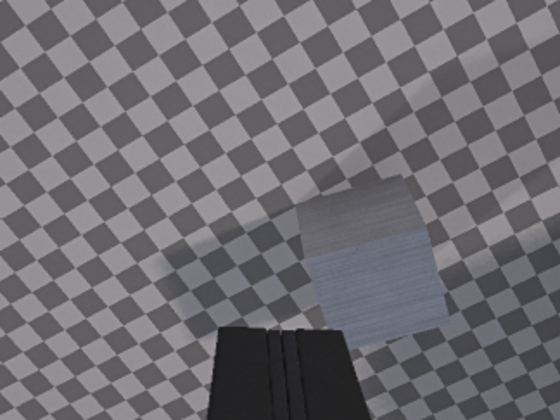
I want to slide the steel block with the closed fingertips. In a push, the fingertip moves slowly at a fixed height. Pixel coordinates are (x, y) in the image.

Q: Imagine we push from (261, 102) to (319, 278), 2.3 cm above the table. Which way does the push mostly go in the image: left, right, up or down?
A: down

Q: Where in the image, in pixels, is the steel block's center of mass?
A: (369, 261)

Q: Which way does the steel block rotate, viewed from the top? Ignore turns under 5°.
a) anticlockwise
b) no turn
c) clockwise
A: a
